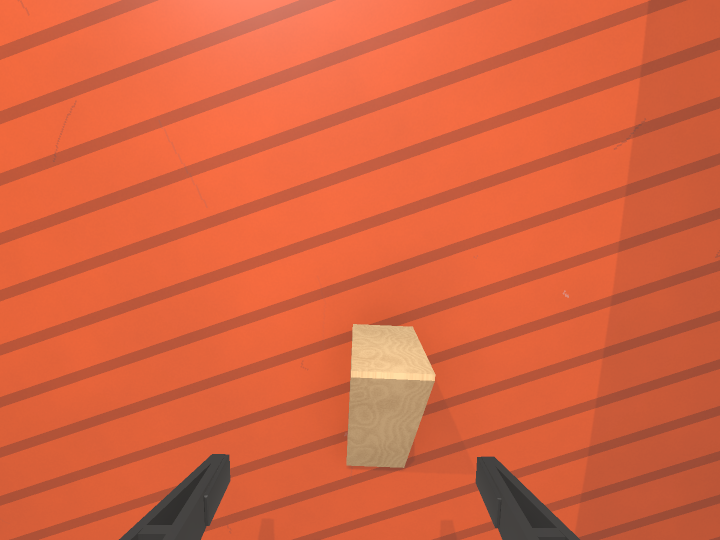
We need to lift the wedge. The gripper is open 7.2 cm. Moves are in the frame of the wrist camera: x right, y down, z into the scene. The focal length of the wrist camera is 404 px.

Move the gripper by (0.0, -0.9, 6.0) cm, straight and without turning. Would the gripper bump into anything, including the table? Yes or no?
Yes
